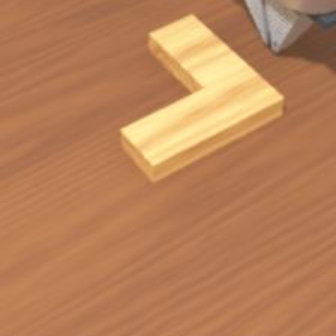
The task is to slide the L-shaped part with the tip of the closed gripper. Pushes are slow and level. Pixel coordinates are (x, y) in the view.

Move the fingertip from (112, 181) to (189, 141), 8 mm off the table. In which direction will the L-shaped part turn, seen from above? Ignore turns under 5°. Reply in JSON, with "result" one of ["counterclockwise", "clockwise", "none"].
{"result": "counterclockwise"}
